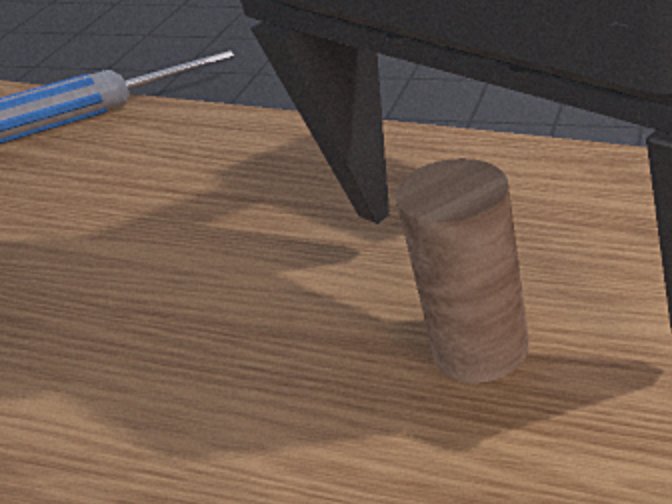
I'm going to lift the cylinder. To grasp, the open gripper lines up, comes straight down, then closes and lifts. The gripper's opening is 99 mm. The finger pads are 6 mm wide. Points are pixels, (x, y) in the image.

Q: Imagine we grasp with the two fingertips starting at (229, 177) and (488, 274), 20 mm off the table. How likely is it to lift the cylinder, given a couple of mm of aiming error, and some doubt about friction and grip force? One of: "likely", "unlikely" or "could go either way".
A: unlikely
